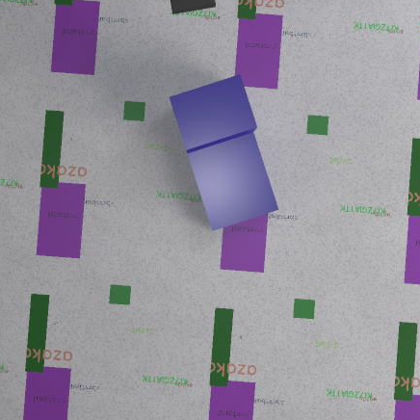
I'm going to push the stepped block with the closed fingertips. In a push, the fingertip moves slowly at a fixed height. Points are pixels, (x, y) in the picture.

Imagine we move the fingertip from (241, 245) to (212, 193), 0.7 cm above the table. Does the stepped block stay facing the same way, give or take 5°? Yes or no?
No
